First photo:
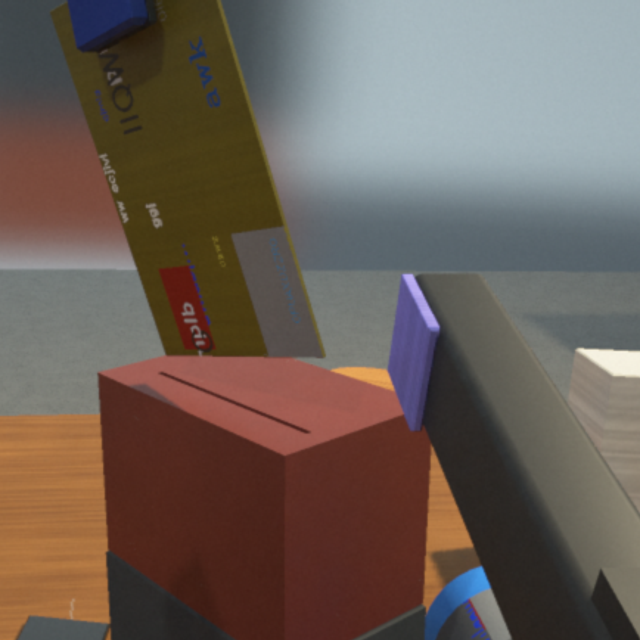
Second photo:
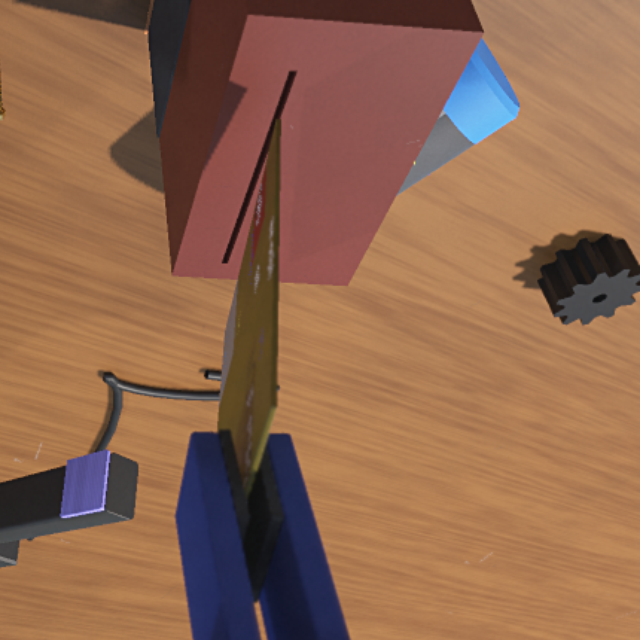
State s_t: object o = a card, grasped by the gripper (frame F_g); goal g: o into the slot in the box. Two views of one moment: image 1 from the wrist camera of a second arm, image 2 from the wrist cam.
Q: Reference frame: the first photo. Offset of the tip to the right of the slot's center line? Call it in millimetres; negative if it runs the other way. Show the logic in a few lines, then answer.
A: Tip at [238, 356], slot at [227, 399]
Gap along the axis ≈ 12.2 mm
Pushed straight in, it lands at [238, 406]
Its miss has a component of 11.4 px to the right
Scale that way ≈ 4.31 px/mm
Offset = 11.4 / 4.31 = 2.6 mm
So: +2.6

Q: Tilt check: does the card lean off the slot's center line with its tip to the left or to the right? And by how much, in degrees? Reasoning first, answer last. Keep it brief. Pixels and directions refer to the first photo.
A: Tip at [238, 356]
50 mm back along its center line: [169, 142]
If it were straight, that would be at [235, 130]
The difference has a component of 66.0 px to the left
At about 4.7 px/mm, that's 66.0 / 4.7 = 14.0 mm
Its tail end leans asin(14.0 / 50) = 16° that way, so its tip points to the right
So: 16 degrees right

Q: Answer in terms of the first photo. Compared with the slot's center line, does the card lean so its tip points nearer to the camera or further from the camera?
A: Nearer

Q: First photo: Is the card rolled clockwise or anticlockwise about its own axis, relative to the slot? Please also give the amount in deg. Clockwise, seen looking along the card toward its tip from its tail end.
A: 3 degrees anticlockwise

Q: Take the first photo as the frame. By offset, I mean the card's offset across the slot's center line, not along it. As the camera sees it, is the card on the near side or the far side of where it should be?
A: the near side
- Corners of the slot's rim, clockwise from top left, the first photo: [158, 373], [163, 372], [309, 431], [304, 432]
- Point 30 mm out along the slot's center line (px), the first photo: [225, 275]
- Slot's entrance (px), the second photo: [255, 178]
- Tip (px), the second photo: [250, 235]
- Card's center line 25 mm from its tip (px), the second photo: [246, 302]
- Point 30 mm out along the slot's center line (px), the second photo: [272, 279]
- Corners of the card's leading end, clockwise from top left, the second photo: [275, 124], [279, 125], [229, 327], [225, 326]
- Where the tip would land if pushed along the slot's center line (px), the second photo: [244, 196]

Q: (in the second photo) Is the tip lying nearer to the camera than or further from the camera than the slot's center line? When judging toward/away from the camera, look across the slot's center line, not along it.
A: Further

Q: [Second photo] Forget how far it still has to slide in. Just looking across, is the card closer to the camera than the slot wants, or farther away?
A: farther away
